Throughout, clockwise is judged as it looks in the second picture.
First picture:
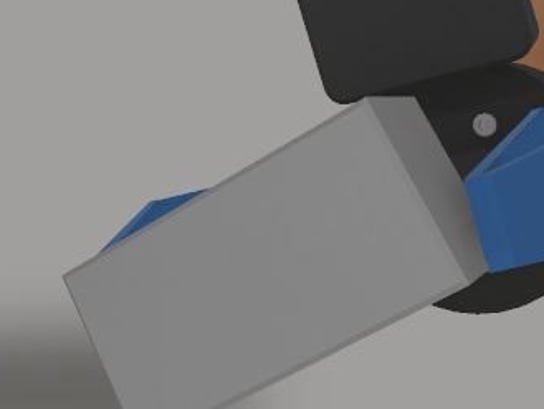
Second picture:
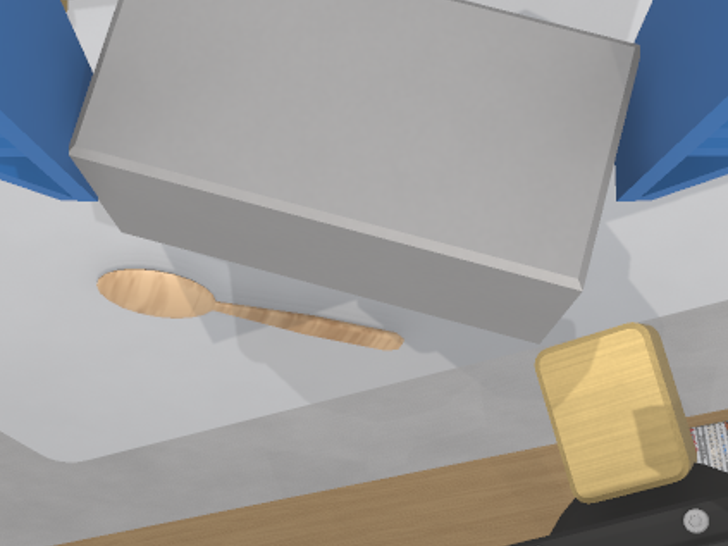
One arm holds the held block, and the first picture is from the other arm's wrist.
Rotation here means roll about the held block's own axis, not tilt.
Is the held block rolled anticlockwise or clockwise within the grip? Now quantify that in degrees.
15° clockwise
